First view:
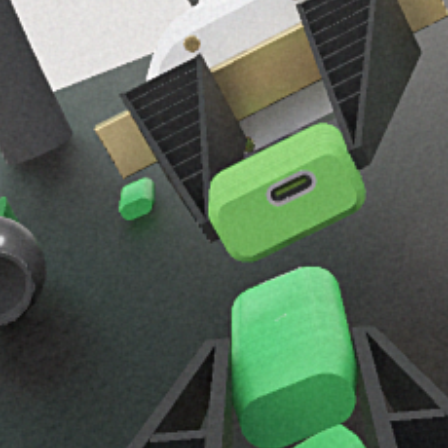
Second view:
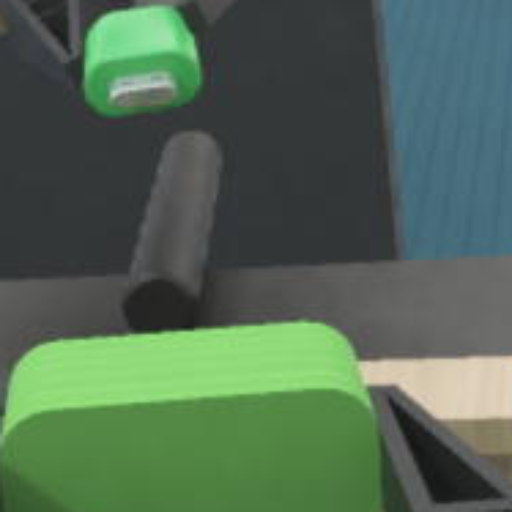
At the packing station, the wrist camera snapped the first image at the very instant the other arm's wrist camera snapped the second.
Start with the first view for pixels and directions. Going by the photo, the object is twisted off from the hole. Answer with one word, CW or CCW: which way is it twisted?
CW
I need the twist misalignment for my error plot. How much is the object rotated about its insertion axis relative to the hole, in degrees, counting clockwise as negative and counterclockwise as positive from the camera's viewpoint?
-4°
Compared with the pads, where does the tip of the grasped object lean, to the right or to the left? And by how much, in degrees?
Left, 1 degree
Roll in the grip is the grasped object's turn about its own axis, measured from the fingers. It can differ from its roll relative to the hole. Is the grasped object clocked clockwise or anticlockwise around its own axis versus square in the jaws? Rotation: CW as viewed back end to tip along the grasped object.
Anticlockwise
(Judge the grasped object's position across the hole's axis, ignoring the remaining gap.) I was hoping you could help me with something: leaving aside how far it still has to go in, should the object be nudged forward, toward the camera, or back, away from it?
back
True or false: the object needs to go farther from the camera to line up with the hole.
True
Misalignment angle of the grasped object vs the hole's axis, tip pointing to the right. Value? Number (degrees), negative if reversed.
0
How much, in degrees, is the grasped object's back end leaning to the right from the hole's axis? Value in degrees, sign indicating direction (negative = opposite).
0
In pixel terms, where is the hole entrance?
(291, 188)
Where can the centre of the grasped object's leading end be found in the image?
(283, 282)
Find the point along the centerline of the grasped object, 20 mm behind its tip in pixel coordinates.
(290, 342)
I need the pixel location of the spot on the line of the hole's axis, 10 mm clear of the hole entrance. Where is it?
(293, 204)
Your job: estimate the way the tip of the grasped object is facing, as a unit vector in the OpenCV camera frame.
[-0.08, -0.34, 0.94]
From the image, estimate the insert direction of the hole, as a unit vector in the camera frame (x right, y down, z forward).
[-0.07, -0.34, 0.94]
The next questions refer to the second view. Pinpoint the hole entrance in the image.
(157, 378)
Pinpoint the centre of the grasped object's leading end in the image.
(143, 96)
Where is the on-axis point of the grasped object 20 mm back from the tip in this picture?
(141, 60)
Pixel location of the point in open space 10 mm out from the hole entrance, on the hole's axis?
(155, 335)
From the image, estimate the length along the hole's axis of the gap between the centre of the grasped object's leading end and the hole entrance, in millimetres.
67.9 mm
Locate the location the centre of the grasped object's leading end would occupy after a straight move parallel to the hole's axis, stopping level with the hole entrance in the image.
(150, 289)
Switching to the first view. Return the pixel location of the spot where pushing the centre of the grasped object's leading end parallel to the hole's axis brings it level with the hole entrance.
(271, 151)
